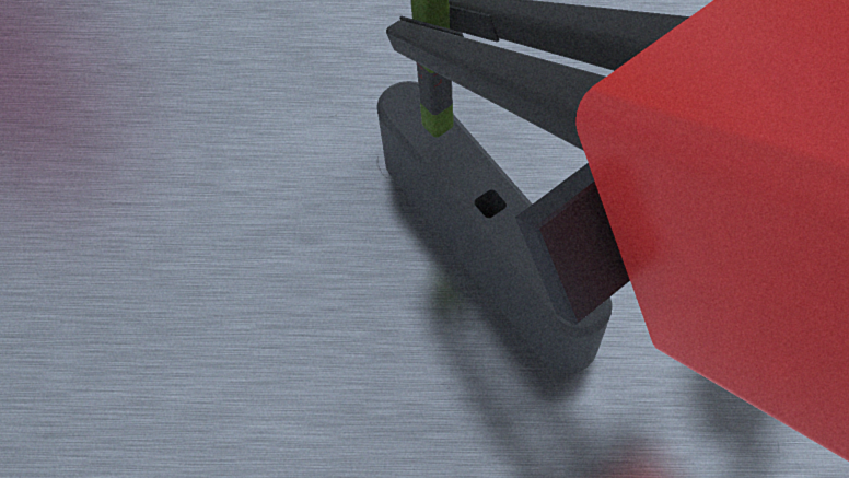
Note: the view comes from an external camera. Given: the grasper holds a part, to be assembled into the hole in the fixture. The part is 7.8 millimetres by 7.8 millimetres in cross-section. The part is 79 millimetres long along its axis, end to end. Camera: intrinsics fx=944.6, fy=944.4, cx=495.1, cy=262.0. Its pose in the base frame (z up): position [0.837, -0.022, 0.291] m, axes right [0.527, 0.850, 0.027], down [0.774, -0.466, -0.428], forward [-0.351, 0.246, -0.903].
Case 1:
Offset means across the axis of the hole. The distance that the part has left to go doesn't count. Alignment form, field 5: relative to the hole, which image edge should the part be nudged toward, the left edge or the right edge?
Right edge

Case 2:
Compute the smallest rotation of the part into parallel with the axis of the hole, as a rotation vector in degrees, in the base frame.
[0, 1, 0]

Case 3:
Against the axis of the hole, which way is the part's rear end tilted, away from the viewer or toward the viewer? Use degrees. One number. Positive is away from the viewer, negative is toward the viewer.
1

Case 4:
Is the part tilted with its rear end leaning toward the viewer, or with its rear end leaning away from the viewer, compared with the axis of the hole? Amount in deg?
away, 1 deg

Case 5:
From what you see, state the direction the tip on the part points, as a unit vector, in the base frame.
[0.02, 0.00, -1.00]

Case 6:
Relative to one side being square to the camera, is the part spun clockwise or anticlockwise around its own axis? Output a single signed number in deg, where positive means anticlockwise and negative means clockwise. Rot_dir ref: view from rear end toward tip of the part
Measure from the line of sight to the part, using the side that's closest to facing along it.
36

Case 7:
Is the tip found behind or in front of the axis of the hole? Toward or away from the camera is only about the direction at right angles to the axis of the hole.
behind

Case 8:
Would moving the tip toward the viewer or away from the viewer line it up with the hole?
toward

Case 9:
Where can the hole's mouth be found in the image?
(490, 203)

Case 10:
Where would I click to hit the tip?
(437, 124)

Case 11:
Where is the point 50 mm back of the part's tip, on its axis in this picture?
(430, 15)

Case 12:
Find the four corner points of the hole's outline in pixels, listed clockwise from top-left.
(471, 201), (492, 187), (508, 206), (487, 220)

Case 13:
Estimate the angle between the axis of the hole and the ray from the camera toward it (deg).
29 deg

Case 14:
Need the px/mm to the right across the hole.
3.2

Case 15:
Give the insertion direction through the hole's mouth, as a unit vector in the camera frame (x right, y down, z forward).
[-0.03, 0.43, 0.90]

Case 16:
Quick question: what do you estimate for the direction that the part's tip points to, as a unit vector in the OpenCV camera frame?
[-0.02, 0.44, 0.90]

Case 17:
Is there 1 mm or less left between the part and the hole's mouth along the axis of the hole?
no

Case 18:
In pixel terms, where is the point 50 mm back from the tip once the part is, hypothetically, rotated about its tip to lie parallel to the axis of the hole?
(432, 17)
